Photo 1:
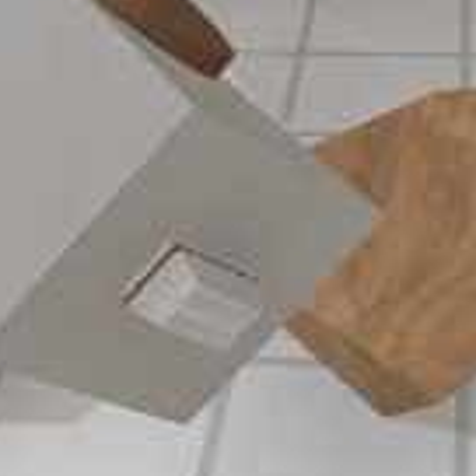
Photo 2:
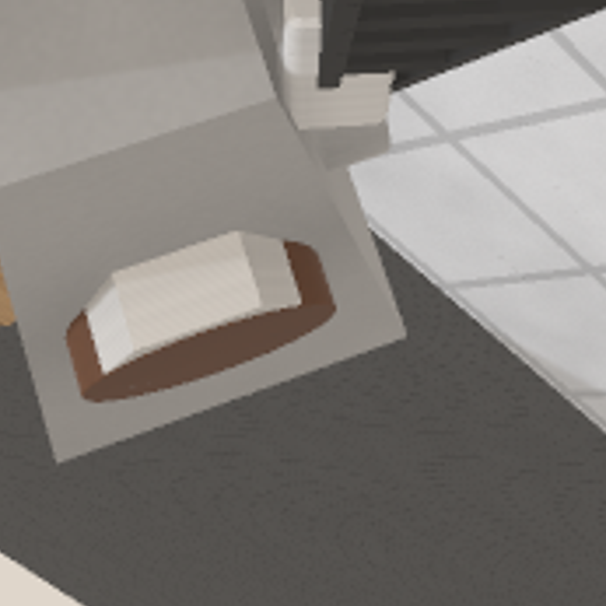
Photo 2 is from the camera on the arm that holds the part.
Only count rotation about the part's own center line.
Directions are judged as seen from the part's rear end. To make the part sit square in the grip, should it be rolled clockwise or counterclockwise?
clockwise

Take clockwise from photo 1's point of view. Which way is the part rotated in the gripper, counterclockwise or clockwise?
clockwise
